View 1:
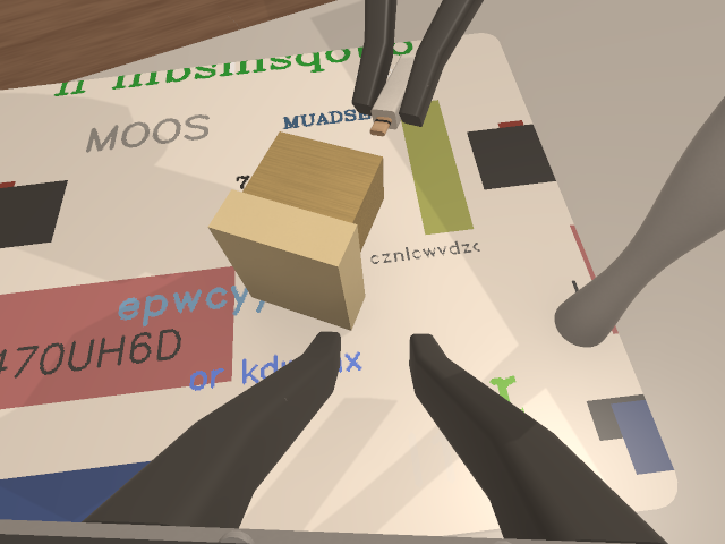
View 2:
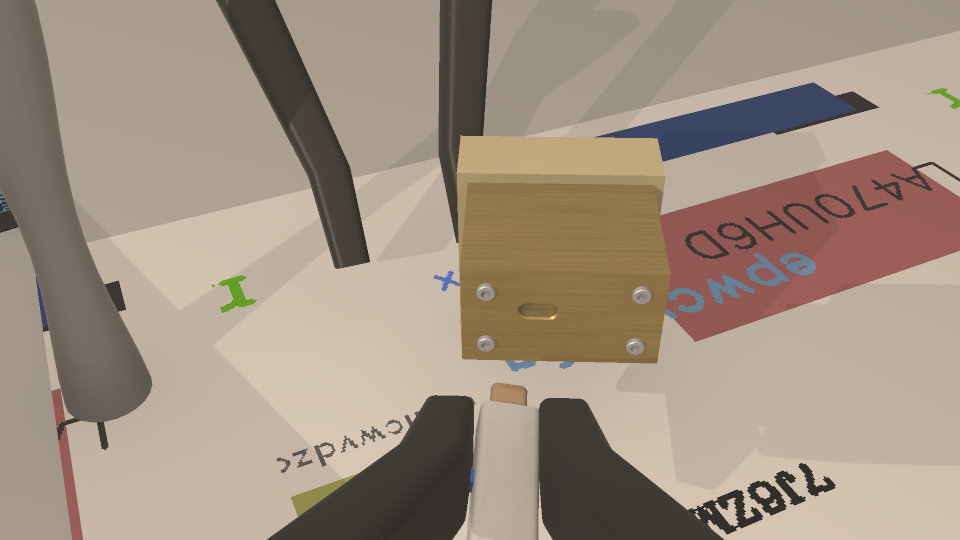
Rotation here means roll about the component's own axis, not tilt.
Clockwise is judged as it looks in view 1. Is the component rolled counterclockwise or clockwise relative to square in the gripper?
counterclockwise
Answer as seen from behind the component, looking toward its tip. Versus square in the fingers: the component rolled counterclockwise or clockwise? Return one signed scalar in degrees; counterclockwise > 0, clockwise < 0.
-9
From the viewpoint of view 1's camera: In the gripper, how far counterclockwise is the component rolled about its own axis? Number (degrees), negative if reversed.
9
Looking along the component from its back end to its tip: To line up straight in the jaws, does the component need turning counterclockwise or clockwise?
counterclockwise
